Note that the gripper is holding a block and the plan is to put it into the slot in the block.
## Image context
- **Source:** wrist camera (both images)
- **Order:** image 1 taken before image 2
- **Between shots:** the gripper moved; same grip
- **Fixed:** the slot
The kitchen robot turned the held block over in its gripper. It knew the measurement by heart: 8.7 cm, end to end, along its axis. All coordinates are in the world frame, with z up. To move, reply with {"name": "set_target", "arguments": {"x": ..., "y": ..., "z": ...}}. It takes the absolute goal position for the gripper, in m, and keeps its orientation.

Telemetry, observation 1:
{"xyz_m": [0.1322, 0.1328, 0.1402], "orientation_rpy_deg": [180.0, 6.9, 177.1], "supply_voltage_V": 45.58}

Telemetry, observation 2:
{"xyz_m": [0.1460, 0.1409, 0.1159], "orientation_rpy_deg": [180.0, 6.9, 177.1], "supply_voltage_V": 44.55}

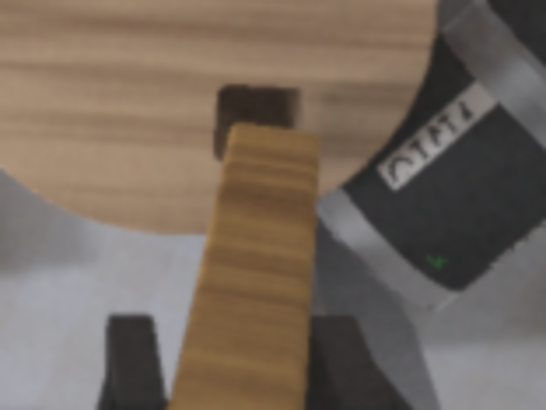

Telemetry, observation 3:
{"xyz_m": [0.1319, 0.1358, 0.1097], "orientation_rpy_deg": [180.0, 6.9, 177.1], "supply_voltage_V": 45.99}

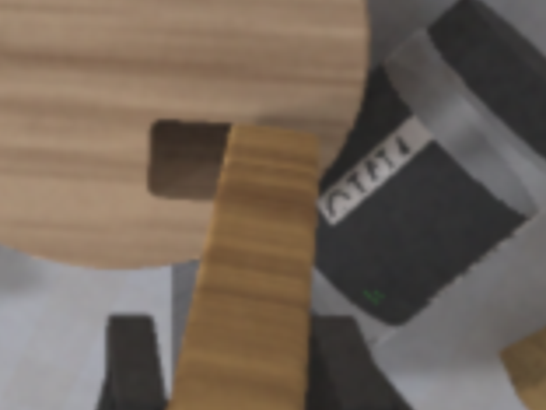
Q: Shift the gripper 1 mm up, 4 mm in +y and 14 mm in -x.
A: {"name": "set_target", "arguments": {"x": 0.1179, "y": 0.1398, "z": 0.1107}}
